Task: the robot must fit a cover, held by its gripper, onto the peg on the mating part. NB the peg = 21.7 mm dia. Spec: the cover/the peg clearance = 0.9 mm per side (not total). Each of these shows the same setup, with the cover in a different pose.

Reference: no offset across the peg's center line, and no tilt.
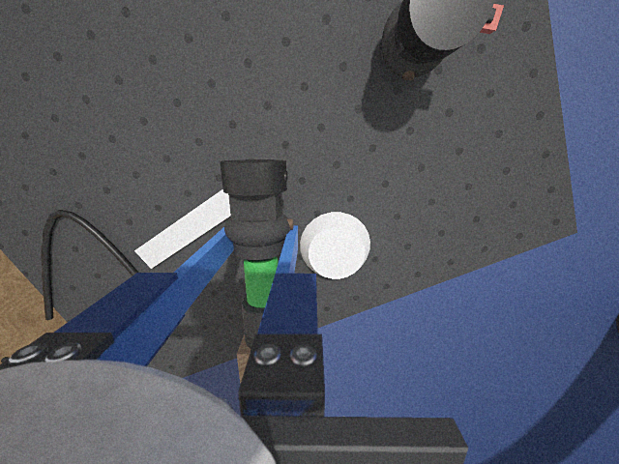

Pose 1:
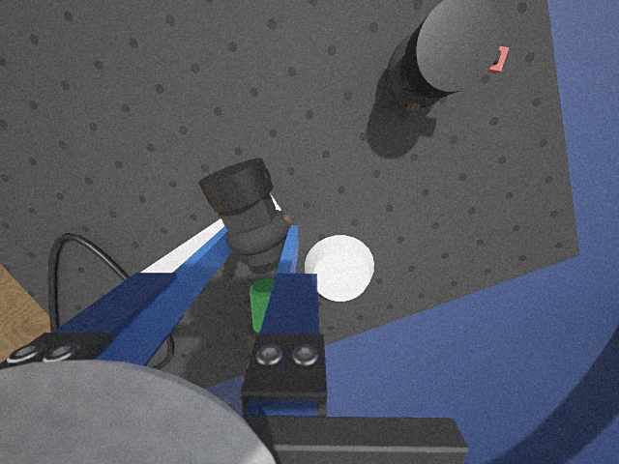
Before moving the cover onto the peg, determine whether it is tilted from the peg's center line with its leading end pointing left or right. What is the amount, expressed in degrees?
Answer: 19° right
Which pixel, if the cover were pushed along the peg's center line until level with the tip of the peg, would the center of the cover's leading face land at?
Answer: (269, 281)
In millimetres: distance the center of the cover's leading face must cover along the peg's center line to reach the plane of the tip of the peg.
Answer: 21.7 mm

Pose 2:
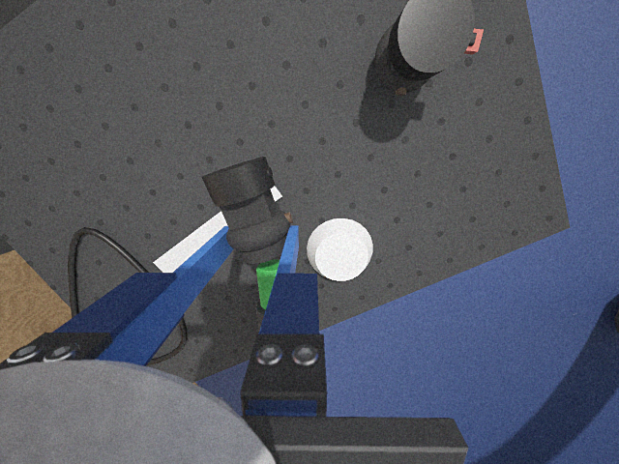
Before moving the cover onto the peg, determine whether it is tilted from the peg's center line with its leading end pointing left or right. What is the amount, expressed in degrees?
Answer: 14° right
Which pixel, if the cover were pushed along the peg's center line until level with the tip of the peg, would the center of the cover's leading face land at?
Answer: (269, 271)
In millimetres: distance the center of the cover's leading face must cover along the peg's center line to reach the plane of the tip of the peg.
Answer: 15.3 mm

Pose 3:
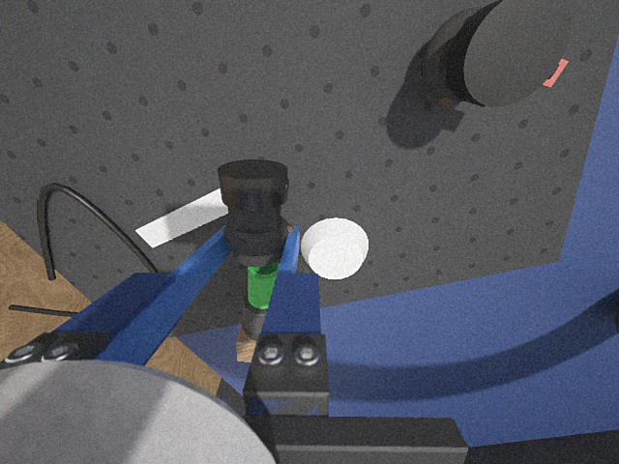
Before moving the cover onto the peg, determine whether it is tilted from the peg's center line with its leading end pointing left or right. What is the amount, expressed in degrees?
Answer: 4° right
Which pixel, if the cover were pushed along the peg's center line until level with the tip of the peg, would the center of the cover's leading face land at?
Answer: (259, 265)
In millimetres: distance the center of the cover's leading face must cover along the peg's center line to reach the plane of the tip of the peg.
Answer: 11.3 mm

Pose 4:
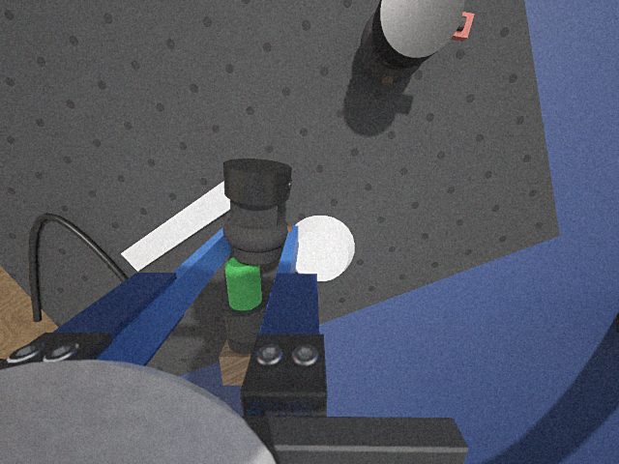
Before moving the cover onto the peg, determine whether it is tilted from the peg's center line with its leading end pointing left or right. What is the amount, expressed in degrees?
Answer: 4° left
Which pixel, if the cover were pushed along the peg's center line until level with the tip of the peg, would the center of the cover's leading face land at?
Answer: (257, 260)
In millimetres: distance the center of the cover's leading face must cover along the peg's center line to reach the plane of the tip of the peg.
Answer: 6.8 mm

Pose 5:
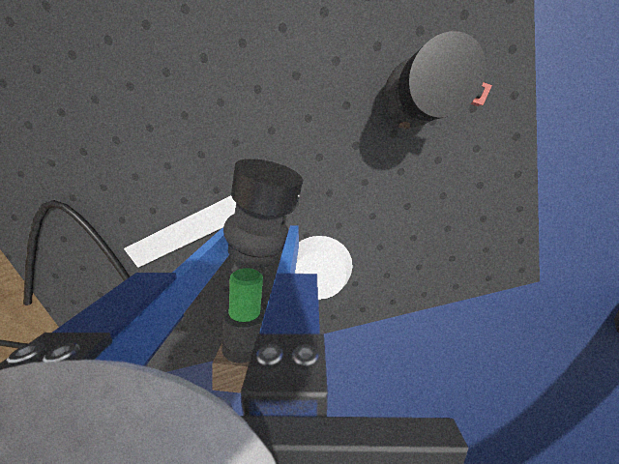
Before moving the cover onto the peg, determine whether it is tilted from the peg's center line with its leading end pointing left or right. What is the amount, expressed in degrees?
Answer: 6° left
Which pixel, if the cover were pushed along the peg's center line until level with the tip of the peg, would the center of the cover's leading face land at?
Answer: (251, 277)
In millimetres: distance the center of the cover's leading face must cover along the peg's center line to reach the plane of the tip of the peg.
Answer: 18.6 mm

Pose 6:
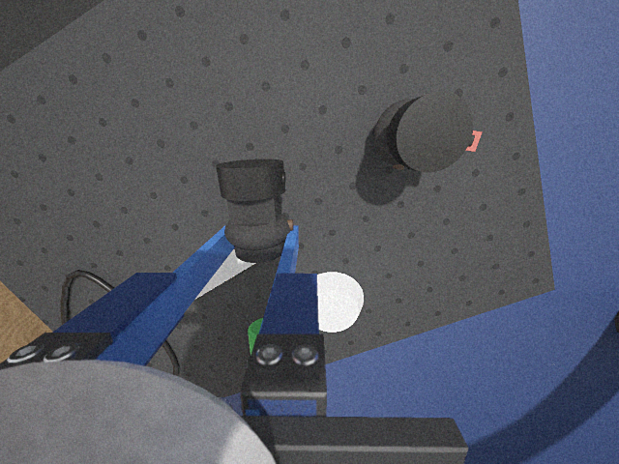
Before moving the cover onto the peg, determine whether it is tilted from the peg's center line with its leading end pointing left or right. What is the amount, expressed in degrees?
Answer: 2° right
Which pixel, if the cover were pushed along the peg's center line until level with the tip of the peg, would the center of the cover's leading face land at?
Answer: (267, 323)
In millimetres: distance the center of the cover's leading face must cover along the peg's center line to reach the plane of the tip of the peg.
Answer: 58.0 mm
